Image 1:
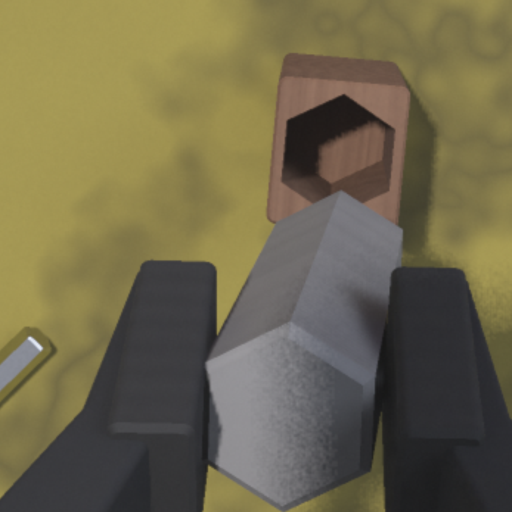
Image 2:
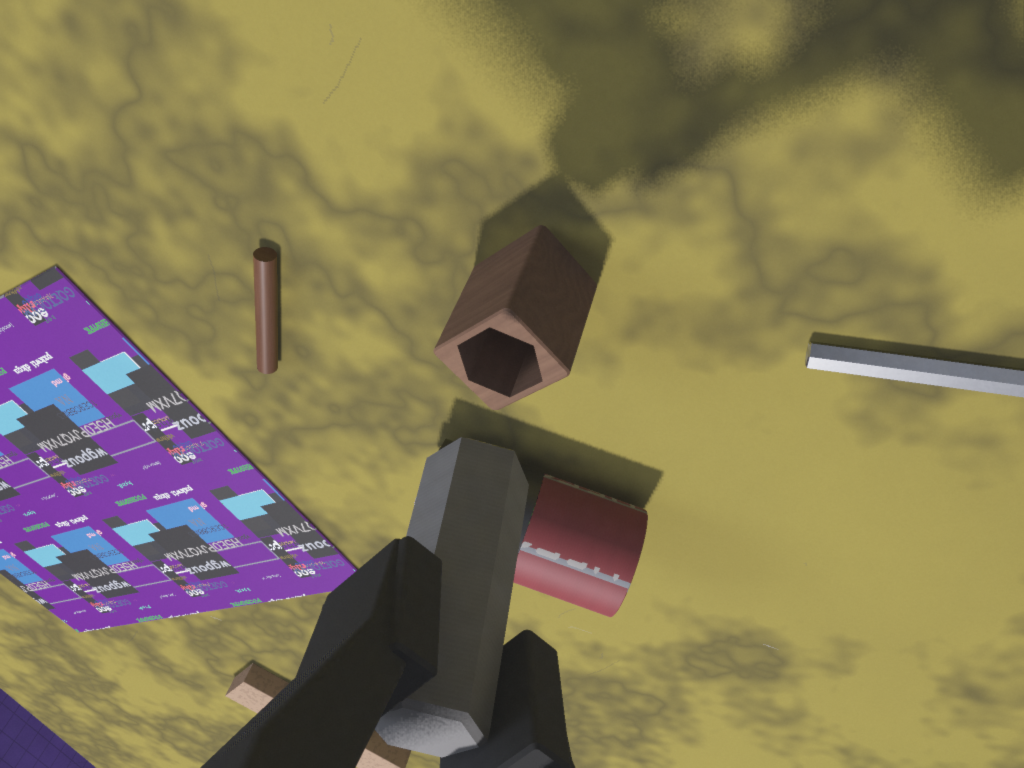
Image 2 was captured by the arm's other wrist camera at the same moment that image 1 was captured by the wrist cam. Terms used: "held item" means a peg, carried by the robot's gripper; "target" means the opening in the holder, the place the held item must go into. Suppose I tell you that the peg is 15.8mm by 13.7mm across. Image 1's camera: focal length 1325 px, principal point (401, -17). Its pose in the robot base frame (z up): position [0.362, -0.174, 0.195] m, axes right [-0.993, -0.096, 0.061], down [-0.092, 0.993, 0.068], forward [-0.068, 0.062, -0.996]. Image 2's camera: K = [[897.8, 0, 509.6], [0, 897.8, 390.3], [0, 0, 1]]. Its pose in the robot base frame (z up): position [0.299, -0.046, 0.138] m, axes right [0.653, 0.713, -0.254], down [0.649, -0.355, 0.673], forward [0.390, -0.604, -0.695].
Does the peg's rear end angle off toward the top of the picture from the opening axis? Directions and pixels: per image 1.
no

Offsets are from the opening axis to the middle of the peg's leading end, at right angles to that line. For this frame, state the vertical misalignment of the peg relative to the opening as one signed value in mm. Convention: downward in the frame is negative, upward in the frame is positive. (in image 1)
-5.9 mm

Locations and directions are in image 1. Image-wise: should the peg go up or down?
Up

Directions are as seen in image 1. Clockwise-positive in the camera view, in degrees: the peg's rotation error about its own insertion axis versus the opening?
-3°

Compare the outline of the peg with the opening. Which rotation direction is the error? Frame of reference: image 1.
Counterclockwise

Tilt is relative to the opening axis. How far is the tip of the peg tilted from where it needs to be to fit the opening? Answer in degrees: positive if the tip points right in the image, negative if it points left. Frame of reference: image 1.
+7°

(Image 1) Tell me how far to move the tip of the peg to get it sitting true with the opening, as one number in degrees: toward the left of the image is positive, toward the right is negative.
7°
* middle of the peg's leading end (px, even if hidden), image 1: (338, 258)
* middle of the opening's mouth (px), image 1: (338, 155)
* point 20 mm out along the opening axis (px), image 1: (340, 190)
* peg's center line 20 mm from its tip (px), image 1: (316, 325)
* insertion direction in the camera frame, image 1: [-0.06, -0.07, 1.00]
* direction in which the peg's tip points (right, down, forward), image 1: [0.06, -0.11, 0.99]
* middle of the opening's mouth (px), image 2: (500, 363)
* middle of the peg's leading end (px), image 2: (478, 466)
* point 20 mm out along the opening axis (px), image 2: (467, 445)
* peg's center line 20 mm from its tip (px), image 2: (454, 582)
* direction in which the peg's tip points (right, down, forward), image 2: [0.14, -0.72, 0.68]
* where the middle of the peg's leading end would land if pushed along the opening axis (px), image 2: (523, 349)
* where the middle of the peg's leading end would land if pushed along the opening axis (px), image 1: (335, 200)

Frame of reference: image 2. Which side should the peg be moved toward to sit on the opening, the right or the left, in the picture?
left

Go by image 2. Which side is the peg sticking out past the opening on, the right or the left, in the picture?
right

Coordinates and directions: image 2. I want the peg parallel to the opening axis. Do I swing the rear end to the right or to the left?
left

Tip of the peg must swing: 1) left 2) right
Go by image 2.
2
